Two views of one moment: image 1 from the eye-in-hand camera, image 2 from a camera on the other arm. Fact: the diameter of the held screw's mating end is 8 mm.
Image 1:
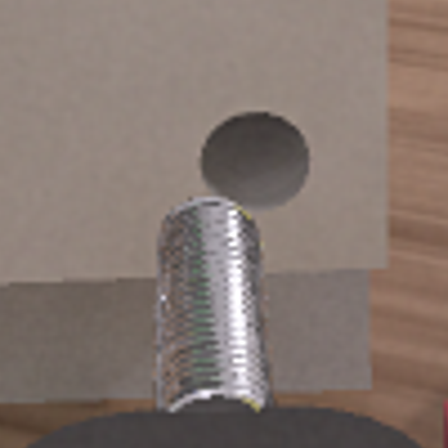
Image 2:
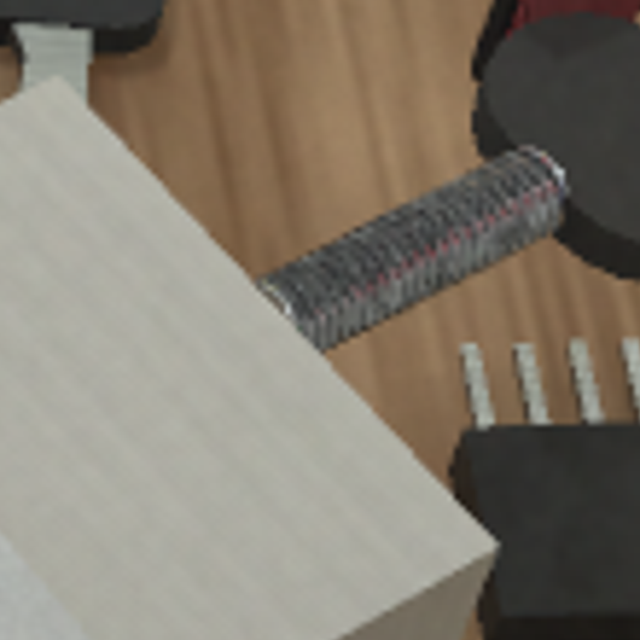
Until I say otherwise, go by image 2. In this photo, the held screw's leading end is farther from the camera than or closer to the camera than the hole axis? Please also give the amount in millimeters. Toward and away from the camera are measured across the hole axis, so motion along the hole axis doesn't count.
2.0 mm closer
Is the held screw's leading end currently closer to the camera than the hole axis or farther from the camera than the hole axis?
Closer
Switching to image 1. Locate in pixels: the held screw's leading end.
(208, 241)
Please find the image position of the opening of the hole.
(255, 162)
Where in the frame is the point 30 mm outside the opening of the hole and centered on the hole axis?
(275, 339)
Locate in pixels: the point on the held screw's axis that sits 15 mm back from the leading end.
(212, 339)
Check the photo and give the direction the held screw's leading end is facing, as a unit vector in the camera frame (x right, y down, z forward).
[0.01, -0.45, 0.89]
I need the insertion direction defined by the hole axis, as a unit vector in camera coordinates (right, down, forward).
[0.00, -0.43, 0.90]
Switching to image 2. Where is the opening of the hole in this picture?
(98, 366)
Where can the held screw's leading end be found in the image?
(266, 327)
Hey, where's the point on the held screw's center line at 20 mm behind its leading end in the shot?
(458, 230)
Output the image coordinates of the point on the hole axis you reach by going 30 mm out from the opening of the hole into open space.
(388, 211)
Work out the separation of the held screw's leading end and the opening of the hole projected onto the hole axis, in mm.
14.0
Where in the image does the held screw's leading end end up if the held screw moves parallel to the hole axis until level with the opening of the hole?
(129, 401)
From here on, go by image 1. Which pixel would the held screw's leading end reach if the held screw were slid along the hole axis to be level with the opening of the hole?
(203, 165)
